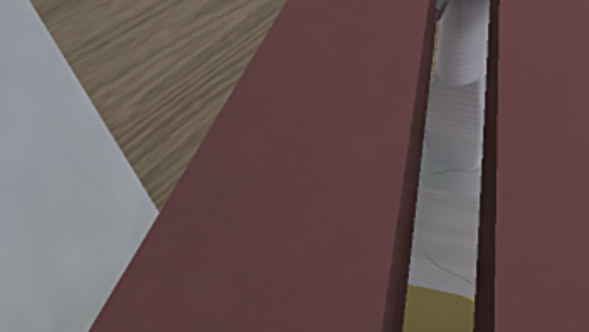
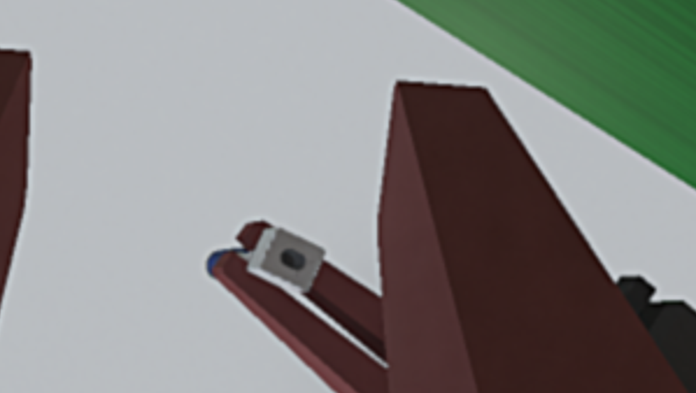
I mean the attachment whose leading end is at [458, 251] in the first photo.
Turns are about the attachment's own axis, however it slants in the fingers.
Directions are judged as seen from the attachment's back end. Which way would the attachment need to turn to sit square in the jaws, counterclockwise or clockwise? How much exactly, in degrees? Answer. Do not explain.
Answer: 12 deg counterclockwise
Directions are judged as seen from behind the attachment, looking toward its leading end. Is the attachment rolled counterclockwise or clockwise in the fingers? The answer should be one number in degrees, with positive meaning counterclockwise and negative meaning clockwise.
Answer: -12
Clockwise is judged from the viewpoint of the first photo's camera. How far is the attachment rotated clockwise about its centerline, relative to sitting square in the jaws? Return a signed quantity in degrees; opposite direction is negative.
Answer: 12
